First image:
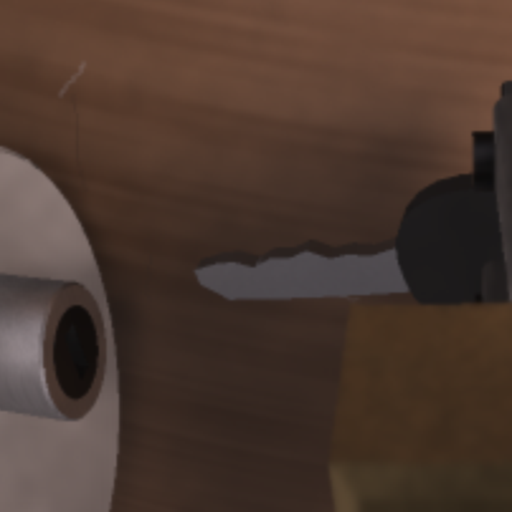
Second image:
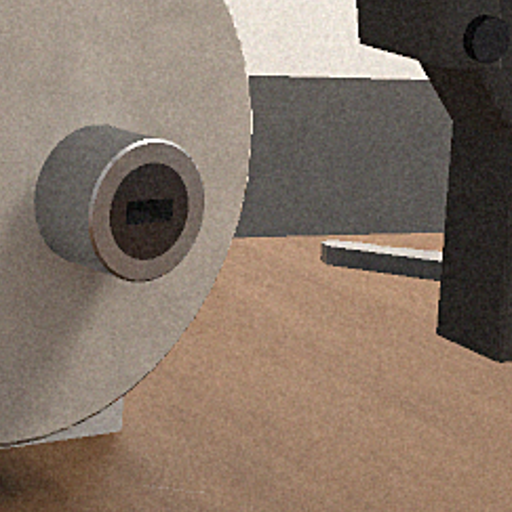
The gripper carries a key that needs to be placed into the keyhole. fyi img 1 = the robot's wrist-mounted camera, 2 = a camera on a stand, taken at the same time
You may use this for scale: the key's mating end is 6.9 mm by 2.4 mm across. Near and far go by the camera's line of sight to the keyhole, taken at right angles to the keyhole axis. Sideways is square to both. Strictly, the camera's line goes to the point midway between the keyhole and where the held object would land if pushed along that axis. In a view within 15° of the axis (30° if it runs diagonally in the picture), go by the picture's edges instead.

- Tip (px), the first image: (200, 271)
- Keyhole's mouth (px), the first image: (76, 352)
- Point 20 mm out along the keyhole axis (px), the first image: (227, 365)
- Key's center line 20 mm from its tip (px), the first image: (363, 265)
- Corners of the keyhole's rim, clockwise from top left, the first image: (72, 323), (88, 366), (80, 380), (64, 337)
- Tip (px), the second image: (326, 250)
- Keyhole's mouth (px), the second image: (149, 211)
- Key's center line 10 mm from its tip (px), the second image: (390, 259)
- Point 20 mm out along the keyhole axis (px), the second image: (250, 241)
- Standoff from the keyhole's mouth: 19 mm
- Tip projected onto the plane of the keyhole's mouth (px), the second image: (227, 221)
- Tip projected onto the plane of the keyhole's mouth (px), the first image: (54, 261)

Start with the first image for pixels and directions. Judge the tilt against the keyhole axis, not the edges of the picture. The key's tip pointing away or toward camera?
away

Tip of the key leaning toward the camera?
No

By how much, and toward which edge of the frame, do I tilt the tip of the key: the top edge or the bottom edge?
2° toward the top edge

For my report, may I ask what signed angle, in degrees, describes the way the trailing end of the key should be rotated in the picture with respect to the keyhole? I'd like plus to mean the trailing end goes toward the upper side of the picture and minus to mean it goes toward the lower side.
-2°

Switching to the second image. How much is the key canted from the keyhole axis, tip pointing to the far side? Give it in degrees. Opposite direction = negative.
-5

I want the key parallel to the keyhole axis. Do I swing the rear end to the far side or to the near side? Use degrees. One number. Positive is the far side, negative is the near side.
-5
